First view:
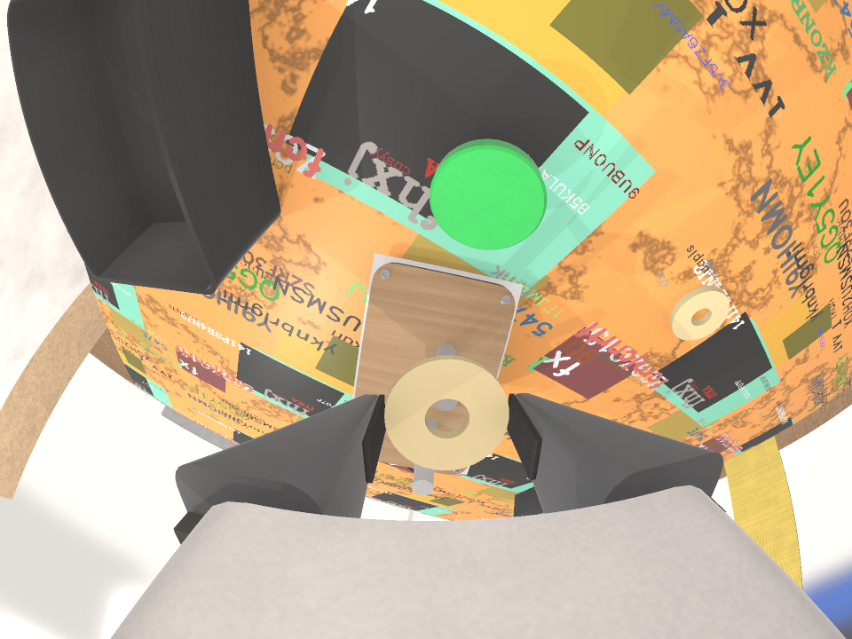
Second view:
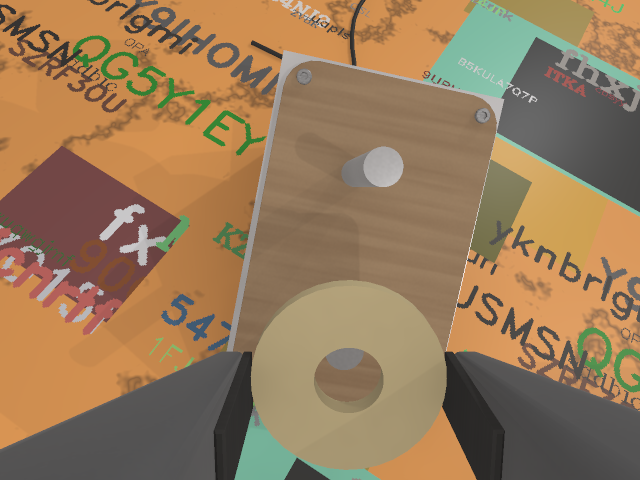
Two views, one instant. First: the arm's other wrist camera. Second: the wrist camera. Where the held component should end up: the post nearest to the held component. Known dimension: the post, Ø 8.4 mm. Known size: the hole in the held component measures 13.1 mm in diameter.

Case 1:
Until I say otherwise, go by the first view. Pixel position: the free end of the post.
(445, 400)
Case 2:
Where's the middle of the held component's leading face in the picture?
(446, 412)
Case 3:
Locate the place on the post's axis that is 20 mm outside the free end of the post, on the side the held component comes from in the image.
(444, 432)
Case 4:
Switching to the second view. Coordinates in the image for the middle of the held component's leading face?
(347, 370)
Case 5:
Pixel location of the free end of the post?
(344, 351)
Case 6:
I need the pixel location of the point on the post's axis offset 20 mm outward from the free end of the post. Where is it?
(356, 387)
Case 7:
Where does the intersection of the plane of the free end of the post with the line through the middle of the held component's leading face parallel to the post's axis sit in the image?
(342, 354)
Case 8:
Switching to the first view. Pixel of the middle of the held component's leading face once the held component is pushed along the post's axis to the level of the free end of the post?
(446, 398)
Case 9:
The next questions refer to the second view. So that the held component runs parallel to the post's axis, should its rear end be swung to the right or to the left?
right
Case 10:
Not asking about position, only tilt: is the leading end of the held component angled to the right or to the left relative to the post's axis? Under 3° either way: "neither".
right
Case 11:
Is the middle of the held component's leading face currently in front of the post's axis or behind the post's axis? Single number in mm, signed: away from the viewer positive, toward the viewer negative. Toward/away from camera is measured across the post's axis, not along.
1
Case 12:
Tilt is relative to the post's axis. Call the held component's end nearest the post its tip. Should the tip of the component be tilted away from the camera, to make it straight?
Yes
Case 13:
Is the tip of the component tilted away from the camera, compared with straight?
No
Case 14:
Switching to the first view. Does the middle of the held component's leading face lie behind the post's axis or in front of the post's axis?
in front
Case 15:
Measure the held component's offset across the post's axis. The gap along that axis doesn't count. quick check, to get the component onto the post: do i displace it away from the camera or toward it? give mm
away from the camera, 1 mm
